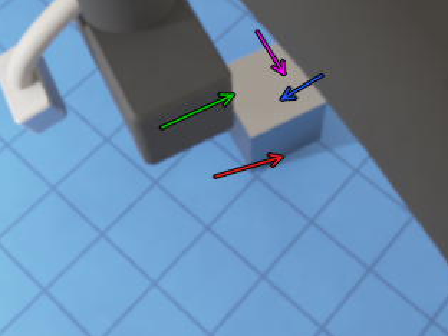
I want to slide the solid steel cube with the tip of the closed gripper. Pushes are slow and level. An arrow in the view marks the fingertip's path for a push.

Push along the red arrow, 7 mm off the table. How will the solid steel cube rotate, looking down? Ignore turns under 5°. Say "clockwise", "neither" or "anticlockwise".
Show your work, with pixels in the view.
The push goes from [215, 176] to [281, 157].
In the view, it goes mostly right.
The center of mass is at [268, 106]. Projected to the push's height, it's at [267, 120].
The push's line passes below the center of mass.
Pushing right, below the center of mass, turns it counterclockwise.
Answer: anticlockwise
